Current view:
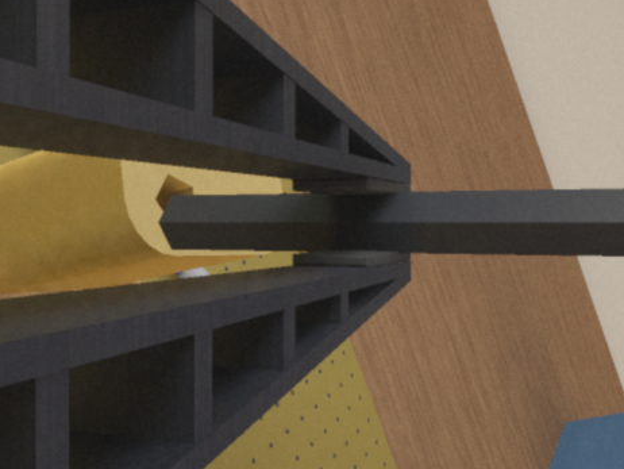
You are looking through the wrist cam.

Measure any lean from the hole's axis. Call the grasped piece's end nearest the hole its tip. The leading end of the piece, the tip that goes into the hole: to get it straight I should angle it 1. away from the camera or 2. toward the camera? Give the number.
1
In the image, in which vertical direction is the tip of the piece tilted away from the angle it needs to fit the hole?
Up
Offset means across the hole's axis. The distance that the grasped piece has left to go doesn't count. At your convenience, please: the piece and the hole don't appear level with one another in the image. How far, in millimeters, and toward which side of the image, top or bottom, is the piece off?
Toward the bottom, 3.6 mm
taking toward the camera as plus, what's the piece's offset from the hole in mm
+12.9 mm
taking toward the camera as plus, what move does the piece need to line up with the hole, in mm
-12.9 mm
